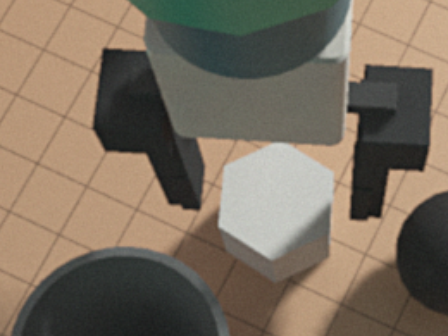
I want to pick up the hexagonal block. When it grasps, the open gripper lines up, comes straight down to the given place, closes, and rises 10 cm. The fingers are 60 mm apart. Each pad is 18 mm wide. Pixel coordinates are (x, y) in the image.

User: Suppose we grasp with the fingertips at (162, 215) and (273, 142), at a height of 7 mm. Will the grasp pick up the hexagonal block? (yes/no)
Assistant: no
